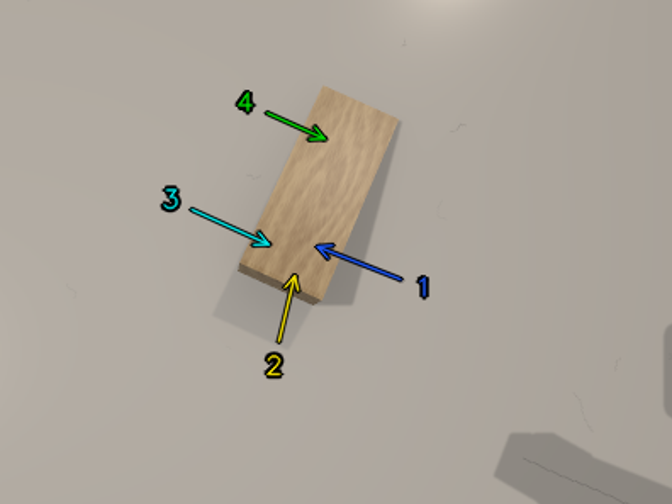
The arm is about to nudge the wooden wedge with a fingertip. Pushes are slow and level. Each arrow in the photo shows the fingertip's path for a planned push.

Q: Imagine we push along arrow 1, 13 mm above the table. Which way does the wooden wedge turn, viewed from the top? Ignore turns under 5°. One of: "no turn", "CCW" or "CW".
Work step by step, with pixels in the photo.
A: The push goes from (400, 279) to (317, 246).
In the photo, it goes mostly left.
The center of mass is at (309, 215).
The push's line passes below the center of mass.
Pushing left, below the center of mass, turns it clockwise.
Answer: CW
